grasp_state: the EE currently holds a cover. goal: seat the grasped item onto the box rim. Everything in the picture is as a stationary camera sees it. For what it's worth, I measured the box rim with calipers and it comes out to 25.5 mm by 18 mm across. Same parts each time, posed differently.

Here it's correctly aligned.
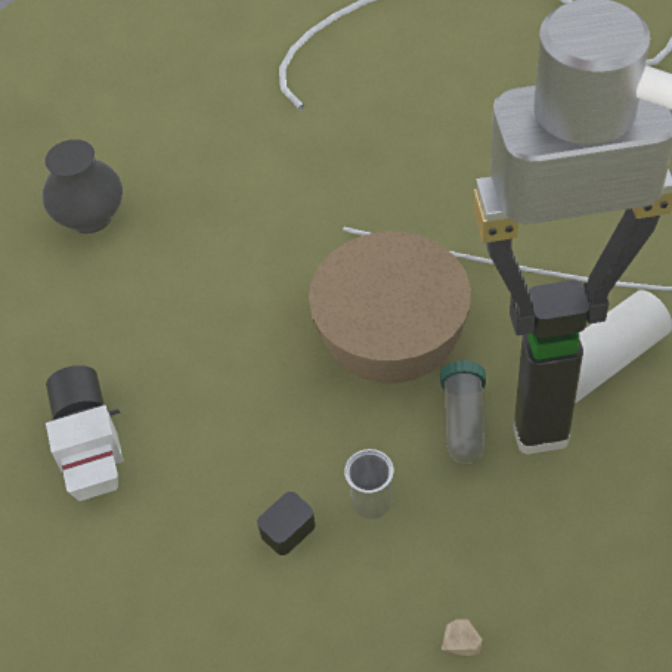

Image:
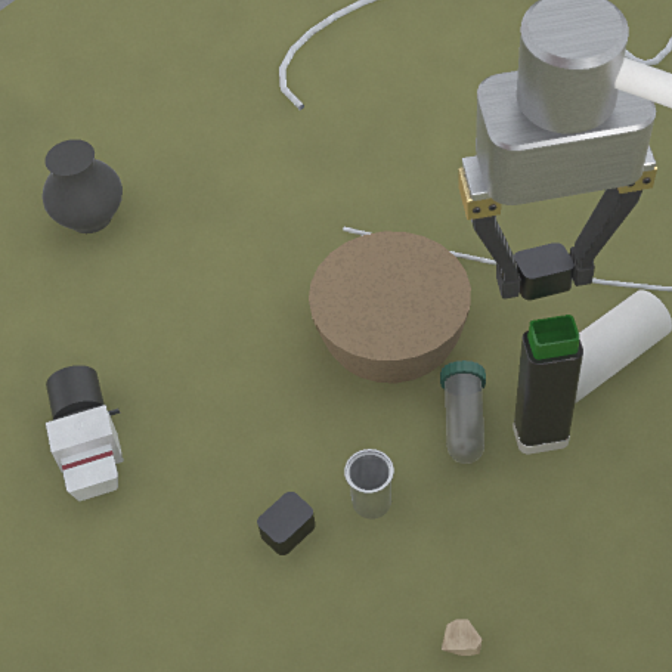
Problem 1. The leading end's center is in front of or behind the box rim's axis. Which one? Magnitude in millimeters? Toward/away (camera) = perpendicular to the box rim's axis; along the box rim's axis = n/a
Behind, 27.5 mm

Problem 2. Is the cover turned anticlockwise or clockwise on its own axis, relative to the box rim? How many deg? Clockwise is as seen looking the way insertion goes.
Anticlockwise, 8 deg

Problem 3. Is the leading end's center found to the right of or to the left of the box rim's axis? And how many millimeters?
Left, 10.3 mm

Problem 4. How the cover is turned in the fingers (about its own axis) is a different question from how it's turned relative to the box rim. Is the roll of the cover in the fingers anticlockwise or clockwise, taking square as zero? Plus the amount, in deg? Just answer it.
Anticlockwise, 8 deg
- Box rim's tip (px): [554, 330]
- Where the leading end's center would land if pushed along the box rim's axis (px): [541, 289]
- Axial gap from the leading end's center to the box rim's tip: 6.1 mm

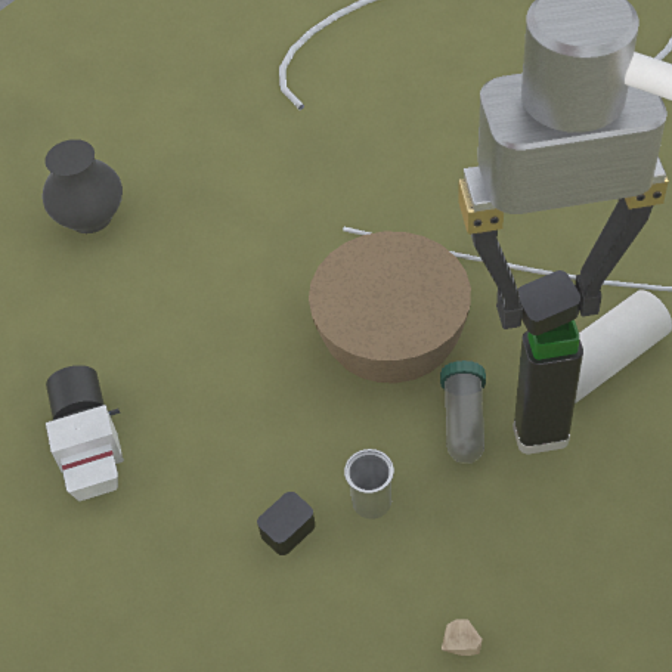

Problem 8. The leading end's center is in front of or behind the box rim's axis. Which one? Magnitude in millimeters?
In front, 2.6 mm

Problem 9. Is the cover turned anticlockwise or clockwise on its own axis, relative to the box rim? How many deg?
Anticlockwise, 13 deg

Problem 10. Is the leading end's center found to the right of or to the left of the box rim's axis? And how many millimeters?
Left, 5.2 mm

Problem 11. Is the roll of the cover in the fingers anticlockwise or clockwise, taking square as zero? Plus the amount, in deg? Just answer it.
Anticlockwise, 13 deg

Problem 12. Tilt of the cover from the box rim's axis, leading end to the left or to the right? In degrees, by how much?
Right, 1 deg
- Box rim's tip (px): [554, 330]
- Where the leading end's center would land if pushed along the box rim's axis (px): [544, 332]
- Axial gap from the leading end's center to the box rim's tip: 21.0 mm

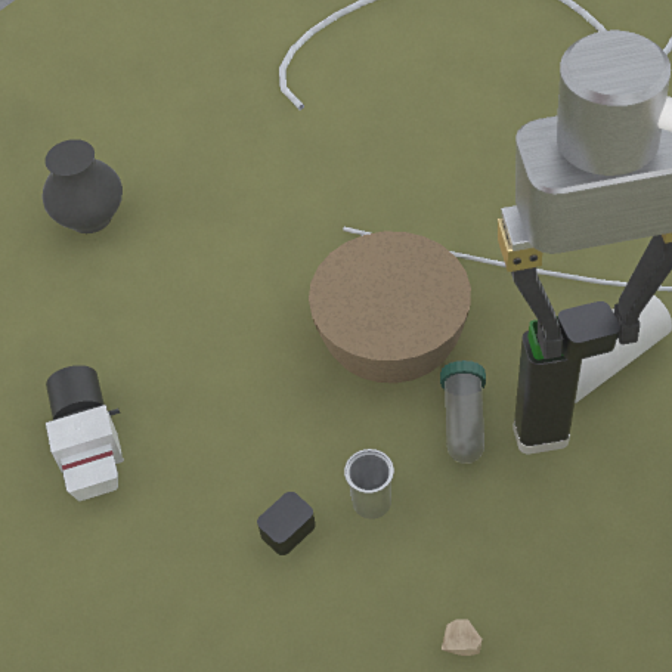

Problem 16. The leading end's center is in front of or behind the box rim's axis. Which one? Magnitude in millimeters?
In front, 5.0 mm

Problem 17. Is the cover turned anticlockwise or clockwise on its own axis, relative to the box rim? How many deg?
Anticlockwise, 8 deg

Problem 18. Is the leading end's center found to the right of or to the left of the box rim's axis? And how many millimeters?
Right, 16.7 mm

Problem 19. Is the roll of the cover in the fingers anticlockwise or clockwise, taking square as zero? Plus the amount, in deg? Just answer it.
Anticlockwise, 8 deg

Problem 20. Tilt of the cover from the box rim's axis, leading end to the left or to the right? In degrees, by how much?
Left, 4 deg
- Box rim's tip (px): [554, 330]
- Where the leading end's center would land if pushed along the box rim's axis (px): [583, 342]
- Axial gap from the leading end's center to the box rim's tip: 1.2 mm

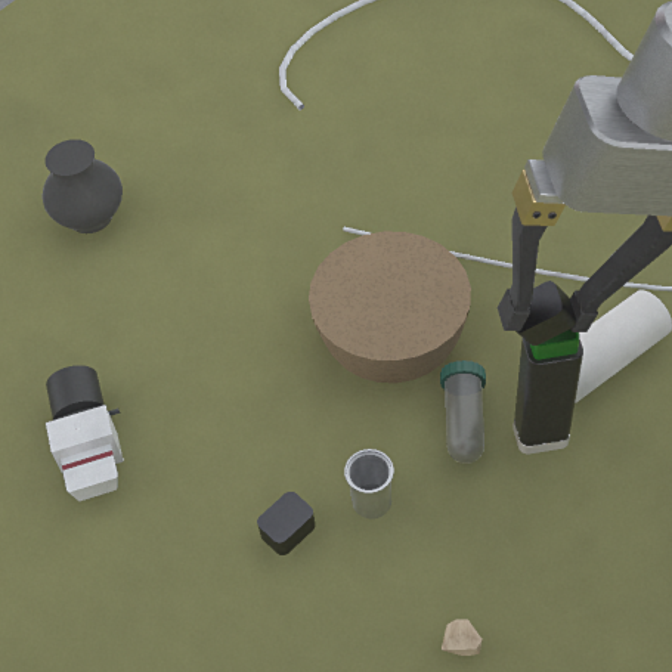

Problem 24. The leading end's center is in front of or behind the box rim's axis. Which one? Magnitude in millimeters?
In front, 1.5 mm

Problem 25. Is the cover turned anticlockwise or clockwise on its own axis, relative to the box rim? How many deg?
0 deg

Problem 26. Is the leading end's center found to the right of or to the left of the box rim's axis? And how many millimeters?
Left, 3.5 mm

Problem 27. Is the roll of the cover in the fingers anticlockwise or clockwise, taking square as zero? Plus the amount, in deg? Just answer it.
0 deg

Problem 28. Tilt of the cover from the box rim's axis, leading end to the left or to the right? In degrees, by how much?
Right, 29 deg
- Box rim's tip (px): [554, 330]
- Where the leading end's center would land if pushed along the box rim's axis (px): [547, 331]
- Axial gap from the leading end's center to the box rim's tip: 10.5 mm

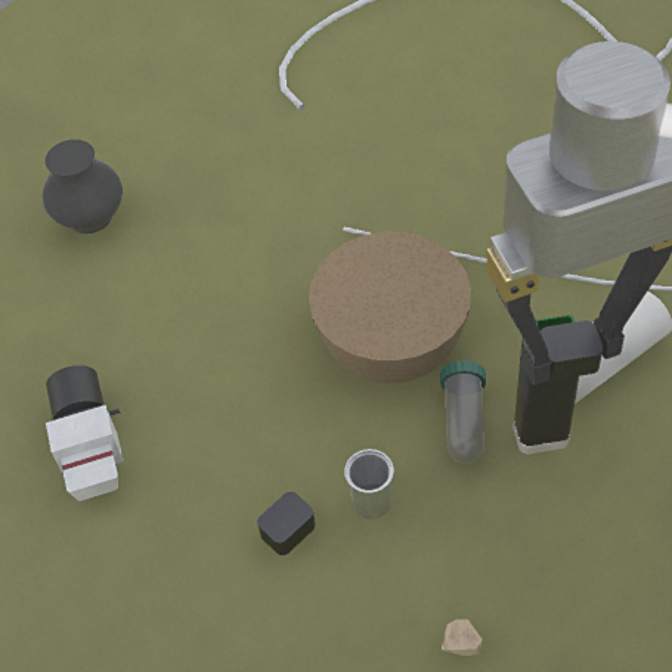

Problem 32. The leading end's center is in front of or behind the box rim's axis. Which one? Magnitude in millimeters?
In front, 24.6 mm

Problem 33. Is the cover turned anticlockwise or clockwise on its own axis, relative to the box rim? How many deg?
0 deg

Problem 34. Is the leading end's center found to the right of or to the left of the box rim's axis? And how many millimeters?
Right, 9.7 mm

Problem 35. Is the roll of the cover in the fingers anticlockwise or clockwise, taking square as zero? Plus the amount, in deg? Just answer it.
Clockwise, 12 deg

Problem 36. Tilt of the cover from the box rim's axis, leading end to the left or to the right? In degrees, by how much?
0 deg
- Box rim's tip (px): [554, 330]
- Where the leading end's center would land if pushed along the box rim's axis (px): [567, 369]
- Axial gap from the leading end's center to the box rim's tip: 8.9 mm

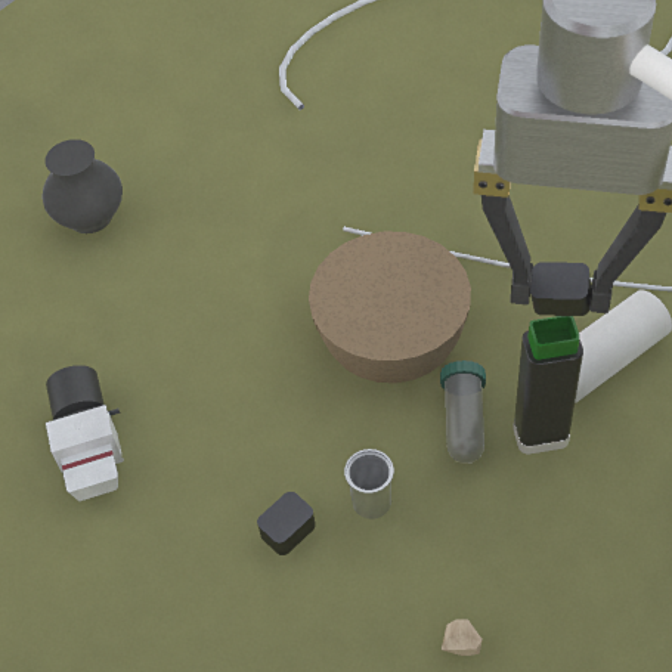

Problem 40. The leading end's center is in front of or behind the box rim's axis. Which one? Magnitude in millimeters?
Behind, 2.1 mm

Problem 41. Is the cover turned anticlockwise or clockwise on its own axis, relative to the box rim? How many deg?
Clockwise, 19 deg

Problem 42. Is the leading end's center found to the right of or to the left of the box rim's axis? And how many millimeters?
Right, 2.0 mm

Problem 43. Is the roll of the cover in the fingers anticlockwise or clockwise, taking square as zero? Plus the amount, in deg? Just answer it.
0 deg

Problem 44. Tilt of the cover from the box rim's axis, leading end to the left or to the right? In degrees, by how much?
Right, 9 deg
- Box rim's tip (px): [554, 330]
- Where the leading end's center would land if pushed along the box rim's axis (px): [558, 327]
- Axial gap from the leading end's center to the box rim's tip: 27.5 mm

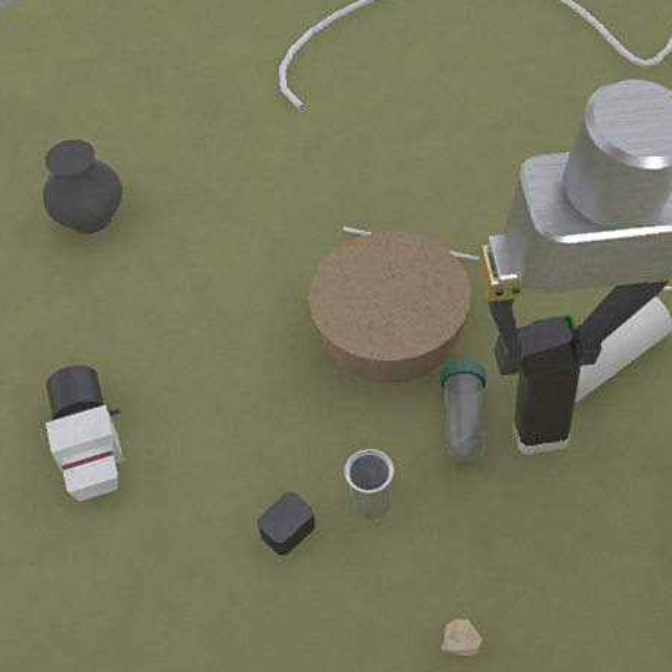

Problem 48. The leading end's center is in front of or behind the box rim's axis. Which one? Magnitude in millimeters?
In front, 24.0 mm

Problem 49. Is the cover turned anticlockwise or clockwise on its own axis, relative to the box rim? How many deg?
Anticlockwise, 2 deg

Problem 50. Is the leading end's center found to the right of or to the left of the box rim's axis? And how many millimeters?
Left, 1.8 mm

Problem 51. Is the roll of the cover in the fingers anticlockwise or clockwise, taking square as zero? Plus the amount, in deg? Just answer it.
Clockwise, 2 deg

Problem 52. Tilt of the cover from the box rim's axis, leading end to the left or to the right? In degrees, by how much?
Right, 16 deg
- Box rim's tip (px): [554, 330]
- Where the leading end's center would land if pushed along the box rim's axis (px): [546, 365]
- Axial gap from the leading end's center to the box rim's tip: 5.3 mm
